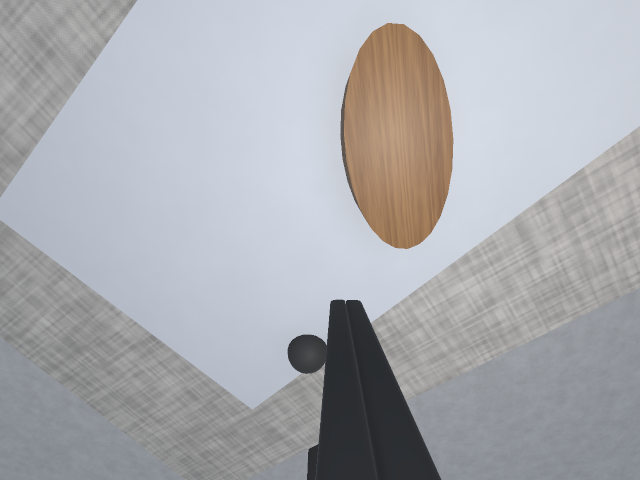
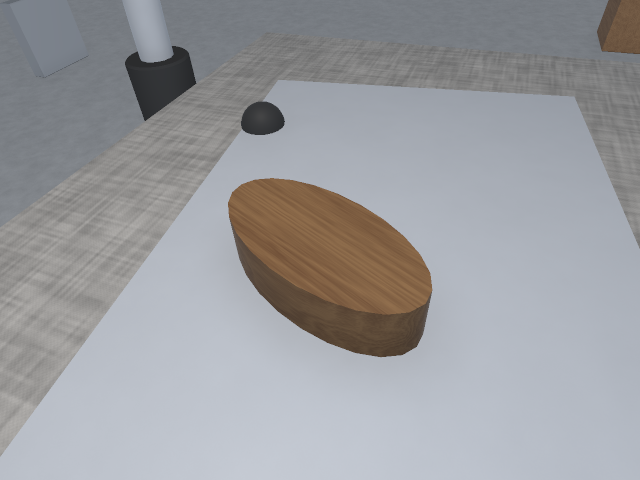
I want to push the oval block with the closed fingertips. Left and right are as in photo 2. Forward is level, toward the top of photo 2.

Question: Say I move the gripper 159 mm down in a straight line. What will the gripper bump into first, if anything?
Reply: Nothing
